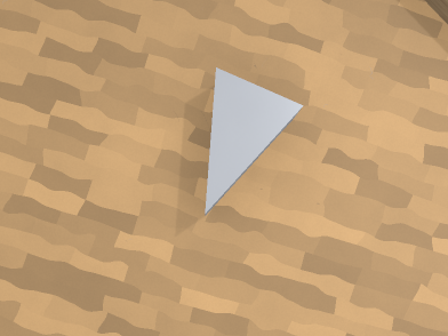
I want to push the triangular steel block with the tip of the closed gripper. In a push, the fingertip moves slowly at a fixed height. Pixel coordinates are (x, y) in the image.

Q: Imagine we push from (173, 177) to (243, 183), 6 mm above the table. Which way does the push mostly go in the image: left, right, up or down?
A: right

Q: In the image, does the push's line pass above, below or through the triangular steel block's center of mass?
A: Below it

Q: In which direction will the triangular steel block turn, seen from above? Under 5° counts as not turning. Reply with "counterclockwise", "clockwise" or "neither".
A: counterclockwise
